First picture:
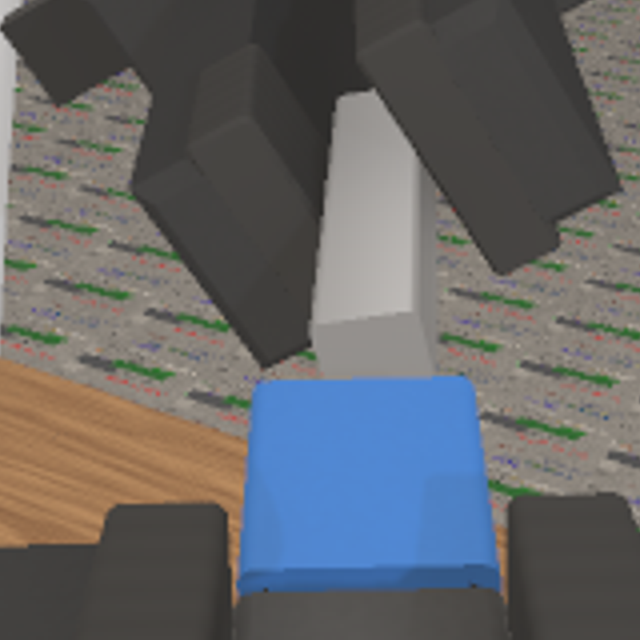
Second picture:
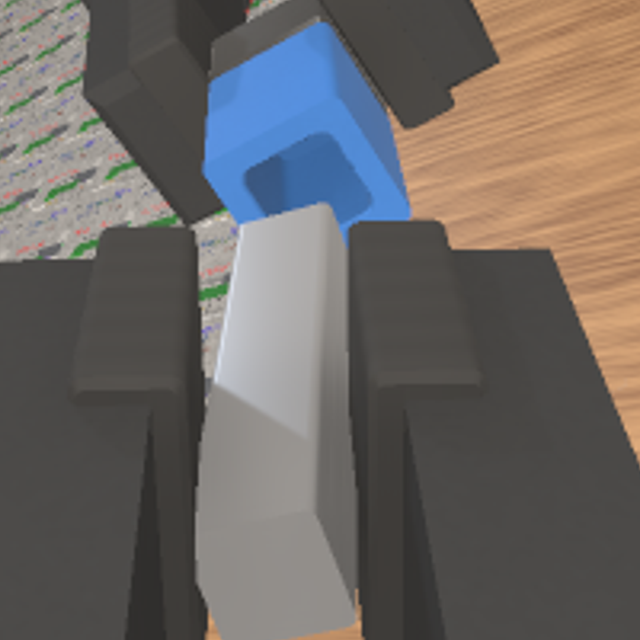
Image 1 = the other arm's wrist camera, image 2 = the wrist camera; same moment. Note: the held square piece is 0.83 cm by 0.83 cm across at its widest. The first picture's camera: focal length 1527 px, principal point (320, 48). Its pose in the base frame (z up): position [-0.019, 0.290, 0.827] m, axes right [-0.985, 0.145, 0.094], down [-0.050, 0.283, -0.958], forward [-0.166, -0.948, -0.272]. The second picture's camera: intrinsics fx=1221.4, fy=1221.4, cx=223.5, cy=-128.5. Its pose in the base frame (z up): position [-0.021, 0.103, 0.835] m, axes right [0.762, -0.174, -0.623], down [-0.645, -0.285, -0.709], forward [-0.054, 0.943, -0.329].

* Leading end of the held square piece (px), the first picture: (374, 362)
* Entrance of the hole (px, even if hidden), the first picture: (365, 469)
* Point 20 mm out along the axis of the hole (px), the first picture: (360, 306)
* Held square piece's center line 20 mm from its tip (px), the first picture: (382, 211)
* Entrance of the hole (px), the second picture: (307, 192)
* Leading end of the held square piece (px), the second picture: (298, 255)
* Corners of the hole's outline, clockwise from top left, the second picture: (238, 176), (326, 129), (376, 207), (289, 252)
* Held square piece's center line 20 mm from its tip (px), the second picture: (284, 414)
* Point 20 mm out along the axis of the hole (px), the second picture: (319, 327)
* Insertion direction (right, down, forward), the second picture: [0.02, -0.28, 0.96]
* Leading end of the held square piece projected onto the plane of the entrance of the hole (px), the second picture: (293, 188)
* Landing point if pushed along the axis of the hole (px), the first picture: (378, 456)
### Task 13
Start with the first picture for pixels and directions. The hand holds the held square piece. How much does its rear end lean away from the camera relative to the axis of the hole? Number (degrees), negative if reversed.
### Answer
-4.0
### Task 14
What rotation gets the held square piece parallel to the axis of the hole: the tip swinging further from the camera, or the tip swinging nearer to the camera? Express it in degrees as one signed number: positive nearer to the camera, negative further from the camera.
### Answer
4.0
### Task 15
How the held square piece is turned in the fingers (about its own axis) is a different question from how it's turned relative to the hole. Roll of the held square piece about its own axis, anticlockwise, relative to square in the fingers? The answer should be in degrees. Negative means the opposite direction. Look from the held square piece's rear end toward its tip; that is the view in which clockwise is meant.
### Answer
17.7
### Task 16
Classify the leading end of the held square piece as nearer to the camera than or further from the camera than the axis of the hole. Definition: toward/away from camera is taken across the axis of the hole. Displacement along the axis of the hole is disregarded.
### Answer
Nearer
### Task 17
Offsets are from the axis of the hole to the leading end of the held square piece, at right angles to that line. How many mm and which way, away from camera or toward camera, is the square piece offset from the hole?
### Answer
1.0 mm toward the camera.
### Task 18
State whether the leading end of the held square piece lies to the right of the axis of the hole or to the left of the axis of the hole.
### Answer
Right
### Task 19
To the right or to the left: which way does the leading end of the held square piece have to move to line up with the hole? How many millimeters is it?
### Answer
Left, 0.9 mm
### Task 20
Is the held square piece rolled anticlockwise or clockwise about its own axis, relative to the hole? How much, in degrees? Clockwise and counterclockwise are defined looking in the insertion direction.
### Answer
Clockwise, 11.3°
